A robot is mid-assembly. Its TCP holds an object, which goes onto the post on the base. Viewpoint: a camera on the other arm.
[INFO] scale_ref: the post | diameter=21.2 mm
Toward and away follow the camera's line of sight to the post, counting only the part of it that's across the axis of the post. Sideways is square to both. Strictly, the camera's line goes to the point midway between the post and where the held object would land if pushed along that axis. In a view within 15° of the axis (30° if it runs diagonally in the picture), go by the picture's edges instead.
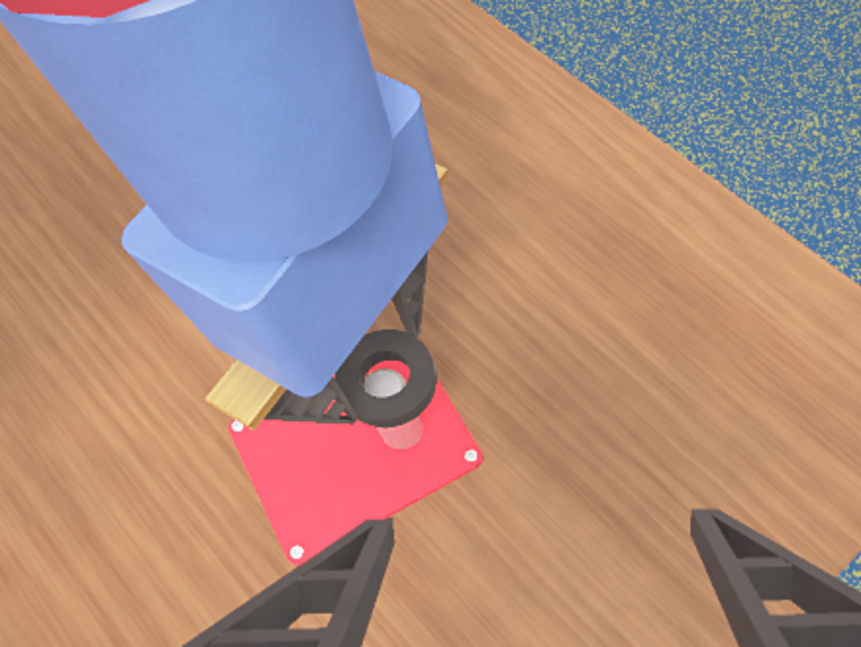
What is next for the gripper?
Shift the object 0.37 cm left. Then slide it straight on.
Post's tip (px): [381, 387]
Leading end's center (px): [388, 382]
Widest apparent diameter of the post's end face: 39 px
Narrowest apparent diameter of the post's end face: 34 px
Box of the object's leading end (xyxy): [340, 339, 437, 427]
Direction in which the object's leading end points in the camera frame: [0.05, 0.38, 0.92]
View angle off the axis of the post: 29°
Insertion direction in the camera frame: [0.04, 0.40, 0.91]
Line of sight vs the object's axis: 27°
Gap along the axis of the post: 0.08 cm
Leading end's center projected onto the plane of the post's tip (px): [389, 383]
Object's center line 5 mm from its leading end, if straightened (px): [386, 377]
